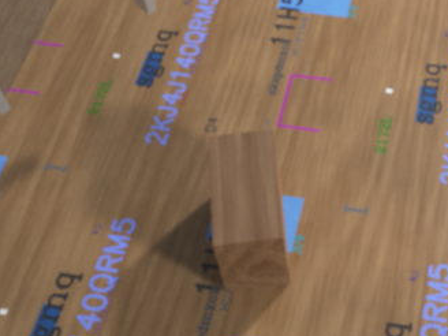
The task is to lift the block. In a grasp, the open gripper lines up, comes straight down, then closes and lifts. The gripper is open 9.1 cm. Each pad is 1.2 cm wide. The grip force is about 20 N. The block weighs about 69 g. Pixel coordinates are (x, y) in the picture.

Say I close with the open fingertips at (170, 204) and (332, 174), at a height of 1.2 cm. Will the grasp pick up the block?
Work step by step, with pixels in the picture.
Way in: clear.
The fingers overlap it by 4.0 cm from their tips.
Width at the pads: 3.4 cm
Once gripped, the pads press on it about 5° from head-on.
Weight: about 69 g
Center of mass: (249, 210), 2.2 cm horizontally from the middle of where it's gripped
The pads can hold that.
Answer: Yes.
